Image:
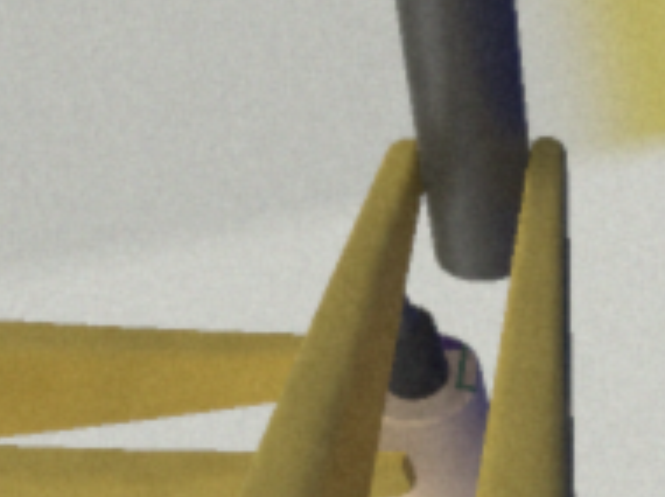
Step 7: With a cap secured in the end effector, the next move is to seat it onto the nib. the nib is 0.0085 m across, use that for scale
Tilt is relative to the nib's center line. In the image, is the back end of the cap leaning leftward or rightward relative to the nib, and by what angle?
Rightward, 3.1°

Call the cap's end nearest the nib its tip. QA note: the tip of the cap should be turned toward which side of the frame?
Right

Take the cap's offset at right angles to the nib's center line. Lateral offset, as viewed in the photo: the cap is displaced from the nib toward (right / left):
Right

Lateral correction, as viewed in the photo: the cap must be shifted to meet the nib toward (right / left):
Left

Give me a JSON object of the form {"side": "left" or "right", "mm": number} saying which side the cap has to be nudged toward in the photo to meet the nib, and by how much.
{"side": "left", "mm": 11.7}
